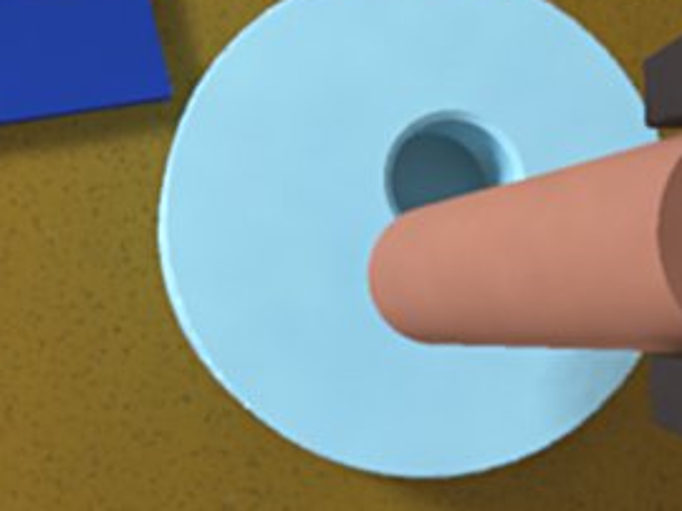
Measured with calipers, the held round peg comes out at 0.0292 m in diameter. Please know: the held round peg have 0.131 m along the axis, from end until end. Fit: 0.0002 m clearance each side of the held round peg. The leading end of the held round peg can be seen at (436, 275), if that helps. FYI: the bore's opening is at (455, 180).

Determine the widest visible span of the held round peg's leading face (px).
139 px
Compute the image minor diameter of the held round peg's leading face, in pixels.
134 px
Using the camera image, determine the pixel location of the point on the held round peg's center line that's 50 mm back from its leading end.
(523, 265)
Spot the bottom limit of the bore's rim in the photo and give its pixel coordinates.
(455, 243)
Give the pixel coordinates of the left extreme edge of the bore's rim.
(391, 178)
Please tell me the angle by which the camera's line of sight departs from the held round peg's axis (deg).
18°
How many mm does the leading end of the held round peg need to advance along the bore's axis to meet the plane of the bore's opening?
Hard to tell when looking along the axis: probably 12 to 44 mm. A side view would settle it.
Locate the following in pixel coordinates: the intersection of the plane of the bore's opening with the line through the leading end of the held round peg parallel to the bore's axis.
(410, 278)
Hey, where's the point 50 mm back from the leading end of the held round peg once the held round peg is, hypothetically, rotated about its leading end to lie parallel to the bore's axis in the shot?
(497, 268)
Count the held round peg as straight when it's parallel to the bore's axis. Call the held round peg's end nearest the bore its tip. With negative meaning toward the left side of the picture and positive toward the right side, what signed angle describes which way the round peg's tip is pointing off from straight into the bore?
-5°
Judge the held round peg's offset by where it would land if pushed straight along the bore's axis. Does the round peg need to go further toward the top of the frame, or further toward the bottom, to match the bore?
Further toward the top
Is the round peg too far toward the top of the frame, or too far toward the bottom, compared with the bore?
Too far toward the bottom
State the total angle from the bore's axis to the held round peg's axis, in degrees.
6°
